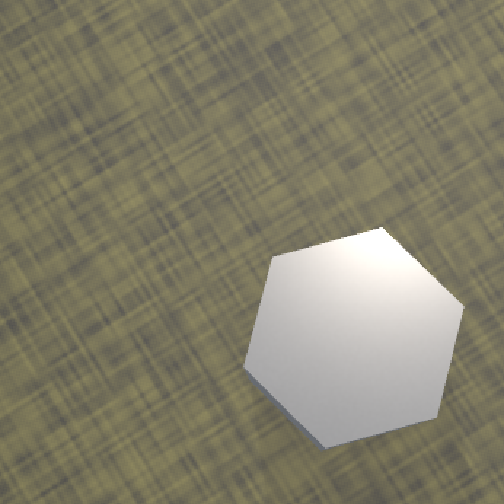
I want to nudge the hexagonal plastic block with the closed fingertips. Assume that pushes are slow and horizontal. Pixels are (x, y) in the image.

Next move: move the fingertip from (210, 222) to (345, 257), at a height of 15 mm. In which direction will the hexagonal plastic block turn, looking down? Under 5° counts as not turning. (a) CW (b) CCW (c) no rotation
a
